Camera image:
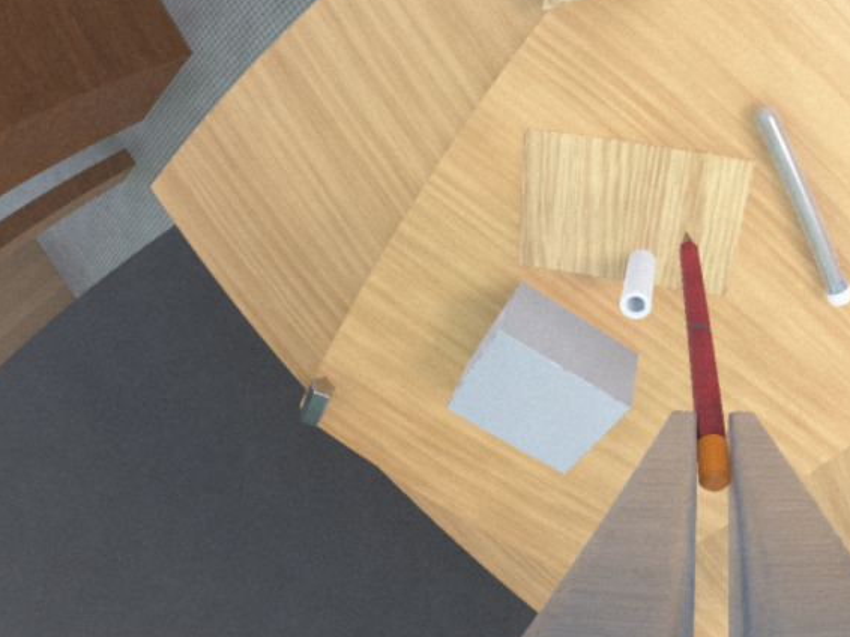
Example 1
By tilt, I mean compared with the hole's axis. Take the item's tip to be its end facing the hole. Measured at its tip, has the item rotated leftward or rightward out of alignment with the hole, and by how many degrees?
Leftward, 3°

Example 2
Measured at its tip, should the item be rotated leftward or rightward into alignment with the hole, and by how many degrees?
Rightward, 3°

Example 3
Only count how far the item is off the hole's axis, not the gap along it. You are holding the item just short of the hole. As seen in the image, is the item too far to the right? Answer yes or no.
Yes

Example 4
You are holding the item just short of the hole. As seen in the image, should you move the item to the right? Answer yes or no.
No

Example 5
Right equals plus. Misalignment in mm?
18 mm

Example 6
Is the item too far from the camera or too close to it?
Too close to the camera, by 37 mm.

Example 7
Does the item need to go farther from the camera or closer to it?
Farther from the camera, by 37 mm.

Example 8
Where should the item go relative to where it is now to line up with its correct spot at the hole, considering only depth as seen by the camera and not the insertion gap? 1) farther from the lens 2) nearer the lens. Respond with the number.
1
